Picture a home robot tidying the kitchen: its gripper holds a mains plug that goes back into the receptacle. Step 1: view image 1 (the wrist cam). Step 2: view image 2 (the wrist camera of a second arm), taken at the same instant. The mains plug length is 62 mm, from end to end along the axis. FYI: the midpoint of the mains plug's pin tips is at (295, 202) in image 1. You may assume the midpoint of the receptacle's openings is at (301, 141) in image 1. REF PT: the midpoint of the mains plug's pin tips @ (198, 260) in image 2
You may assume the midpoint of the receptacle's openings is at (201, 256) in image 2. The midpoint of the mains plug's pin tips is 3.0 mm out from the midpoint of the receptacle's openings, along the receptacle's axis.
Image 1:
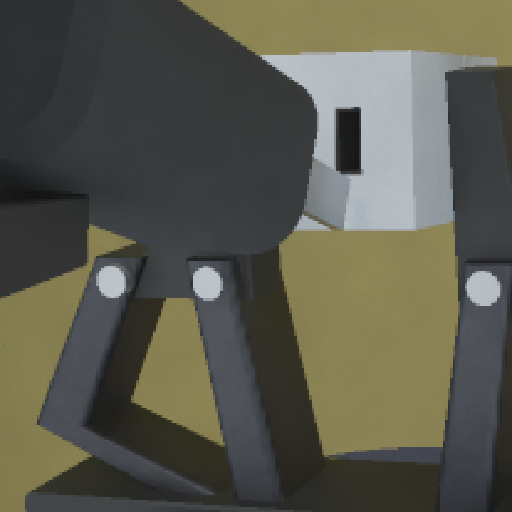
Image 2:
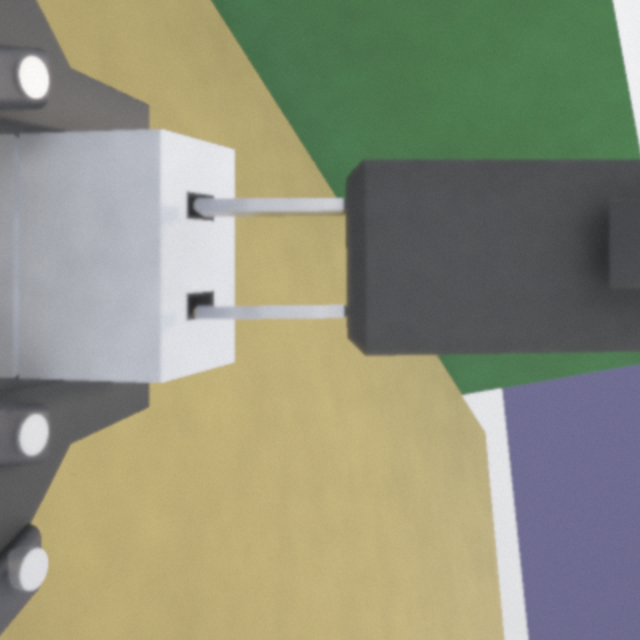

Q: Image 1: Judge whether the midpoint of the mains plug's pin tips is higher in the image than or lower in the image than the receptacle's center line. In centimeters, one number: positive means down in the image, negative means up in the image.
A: 0.73
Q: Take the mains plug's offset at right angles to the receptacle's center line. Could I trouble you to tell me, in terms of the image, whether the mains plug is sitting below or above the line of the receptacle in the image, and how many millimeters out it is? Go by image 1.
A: Below, 7.3 mm
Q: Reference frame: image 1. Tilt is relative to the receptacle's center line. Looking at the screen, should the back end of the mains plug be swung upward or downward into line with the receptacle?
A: downward
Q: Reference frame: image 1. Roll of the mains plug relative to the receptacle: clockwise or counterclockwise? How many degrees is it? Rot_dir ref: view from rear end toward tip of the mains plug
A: Clockwise, 3.3°
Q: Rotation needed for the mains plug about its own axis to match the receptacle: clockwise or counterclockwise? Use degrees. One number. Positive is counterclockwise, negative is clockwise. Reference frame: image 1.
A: 3.3
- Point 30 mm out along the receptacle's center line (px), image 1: (176, 149)
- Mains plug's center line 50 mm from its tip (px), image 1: (56, 79)
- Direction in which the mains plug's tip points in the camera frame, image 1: [0.29, 0.29, 0.91]
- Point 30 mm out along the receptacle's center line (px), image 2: (429, 256)
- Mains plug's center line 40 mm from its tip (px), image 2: (525, 257)
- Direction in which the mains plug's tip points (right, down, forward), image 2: [-1.00, 0.01, -0.07]
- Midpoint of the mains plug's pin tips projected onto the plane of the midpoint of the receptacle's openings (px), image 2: (174, 260)
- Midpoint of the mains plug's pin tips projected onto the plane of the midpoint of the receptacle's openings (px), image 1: (306, 200)
